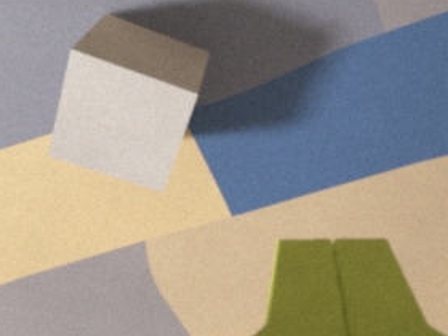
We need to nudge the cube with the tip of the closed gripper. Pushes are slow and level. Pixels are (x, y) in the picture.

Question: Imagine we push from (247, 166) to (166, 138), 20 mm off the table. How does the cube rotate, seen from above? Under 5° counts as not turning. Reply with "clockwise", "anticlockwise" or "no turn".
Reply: clockwise
